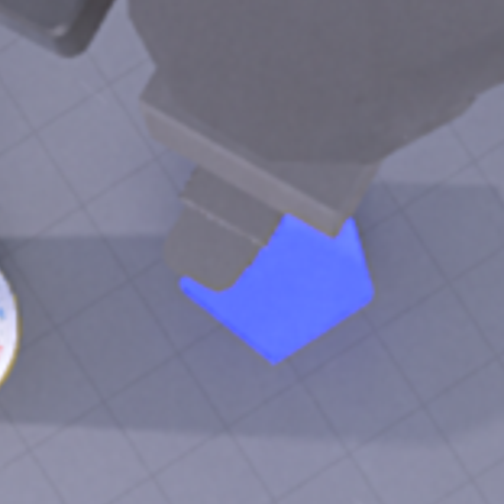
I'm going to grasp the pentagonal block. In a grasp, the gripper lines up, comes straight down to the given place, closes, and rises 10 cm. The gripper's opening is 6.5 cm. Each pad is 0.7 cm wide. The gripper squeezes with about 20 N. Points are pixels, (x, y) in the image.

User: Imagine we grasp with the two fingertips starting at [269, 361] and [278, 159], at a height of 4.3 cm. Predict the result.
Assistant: The fingers miss it, and close on air.
